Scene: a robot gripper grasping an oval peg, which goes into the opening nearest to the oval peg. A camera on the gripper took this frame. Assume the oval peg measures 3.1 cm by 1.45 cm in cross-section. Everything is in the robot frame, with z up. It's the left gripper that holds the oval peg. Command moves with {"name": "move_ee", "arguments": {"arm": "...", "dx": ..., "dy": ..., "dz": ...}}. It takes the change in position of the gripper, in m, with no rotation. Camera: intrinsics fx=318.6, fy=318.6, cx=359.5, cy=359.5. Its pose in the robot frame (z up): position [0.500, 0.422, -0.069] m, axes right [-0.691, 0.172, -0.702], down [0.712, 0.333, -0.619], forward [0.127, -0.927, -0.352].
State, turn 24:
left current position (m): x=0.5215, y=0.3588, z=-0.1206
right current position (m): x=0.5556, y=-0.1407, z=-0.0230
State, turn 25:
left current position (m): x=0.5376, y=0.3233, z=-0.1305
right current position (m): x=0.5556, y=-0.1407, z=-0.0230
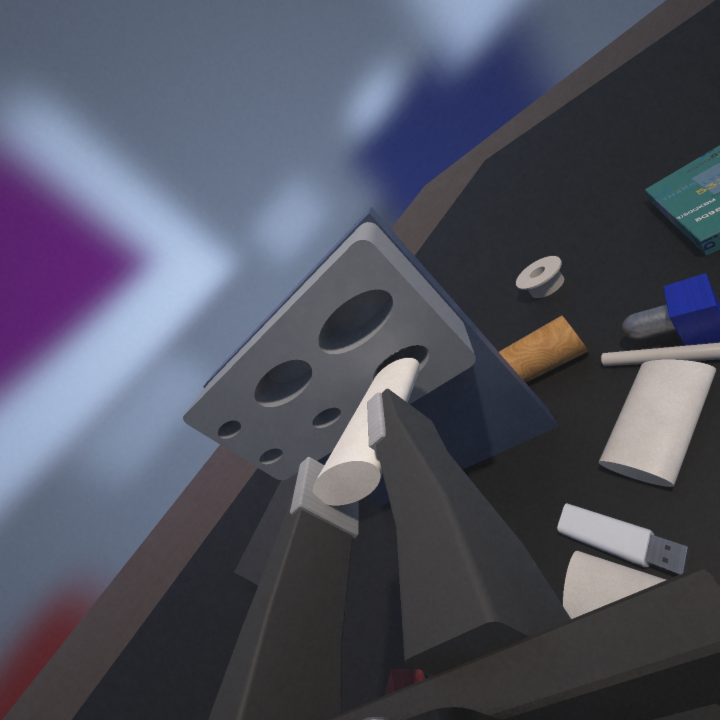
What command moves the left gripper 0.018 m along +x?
{"name": "move_ee", "arguments": {"arm": "left", "dx": 0.0180, "dy": 0.0000, "dz": 0.0000}}
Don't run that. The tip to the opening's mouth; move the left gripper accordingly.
{"name": "move_ee", "arguments": {"arm": "left", "dx": -0.0056, "dy": -0.0031, "dz": 0.0005}}
